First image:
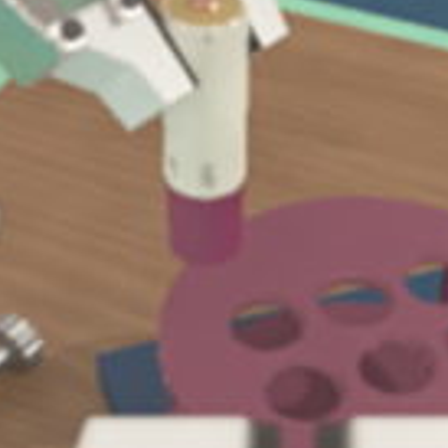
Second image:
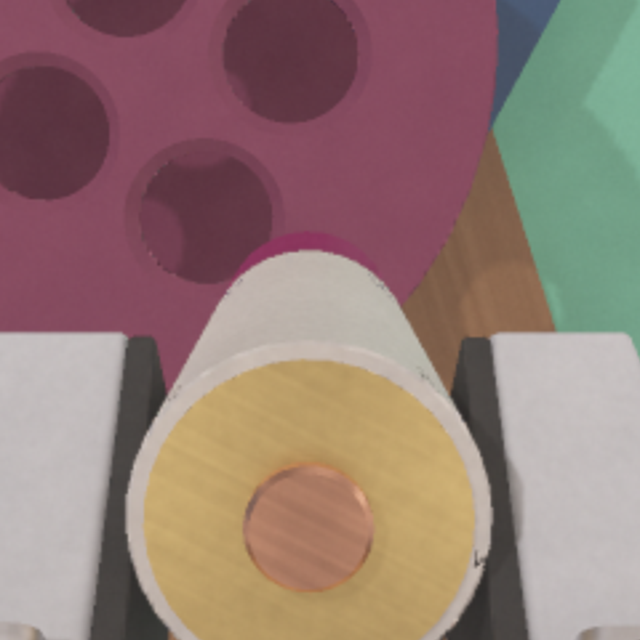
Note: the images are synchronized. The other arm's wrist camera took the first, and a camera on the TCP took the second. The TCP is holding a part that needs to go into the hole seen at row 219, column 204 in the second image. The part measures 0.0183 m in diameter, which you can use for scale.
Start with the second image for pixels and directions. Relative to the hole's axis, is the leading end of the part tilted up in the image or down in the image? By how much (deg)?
0.0°
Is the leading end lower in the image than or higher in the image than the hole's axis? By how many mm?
8 mm lower
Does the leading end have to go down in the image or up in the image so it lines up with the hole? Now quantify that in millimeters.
8 mm up
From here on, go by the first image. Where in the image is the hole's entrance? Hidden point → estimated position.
(265, 320)
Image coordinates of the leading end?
(205, 242)
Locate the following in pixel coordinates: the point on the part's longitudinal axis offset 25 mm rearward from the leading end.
(205, 159)
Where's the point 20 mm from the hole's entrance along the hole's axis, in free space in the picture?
(268, 264)
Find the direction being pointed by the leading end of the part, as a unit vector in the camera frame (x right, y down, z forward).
[-0.04, 0.72, 0.70]
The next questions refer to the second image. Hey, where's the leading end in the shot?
(308, 313)
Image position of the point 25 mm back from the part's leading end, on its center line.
(308, 359)
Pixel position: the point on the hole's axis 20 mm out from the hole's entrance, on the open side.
(188, 230)
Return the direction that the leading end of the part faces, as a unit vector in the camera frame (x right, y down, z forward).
[0.02, -0.10, 1.00]
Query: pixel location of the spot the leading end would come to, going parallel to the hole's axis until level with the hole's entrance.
(308, 276)
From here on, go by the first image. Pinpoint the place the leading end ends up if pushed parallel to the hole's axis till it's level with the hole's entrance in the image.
(206, 334)
